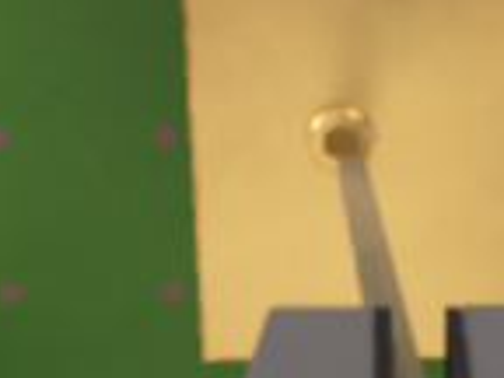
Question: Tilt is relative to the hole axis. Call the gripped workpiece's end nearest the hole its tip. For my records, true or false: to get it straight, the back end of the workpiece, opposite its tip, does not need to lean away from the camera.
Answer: False
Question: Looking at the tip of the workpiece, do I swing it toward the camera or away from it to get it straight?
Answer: Toward
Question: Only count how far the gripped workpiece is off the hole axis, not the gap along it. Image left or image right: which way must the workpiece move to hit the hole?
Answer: Image left
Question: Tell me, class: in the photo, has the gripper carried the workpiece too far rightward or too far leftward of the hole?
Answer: It has carried it too far rightward.
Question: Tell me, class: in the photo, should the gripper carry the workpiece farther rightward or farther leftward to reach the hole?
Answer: It should carry it farther leftward.
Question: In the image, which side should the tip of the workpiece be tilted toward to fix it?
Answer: Right
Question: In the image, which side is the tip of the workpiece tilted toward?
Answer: Left
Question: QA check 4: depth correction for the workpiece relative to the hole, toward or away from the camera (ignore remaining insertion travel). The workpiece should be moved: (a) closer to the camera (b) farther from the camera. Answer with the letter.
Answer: a
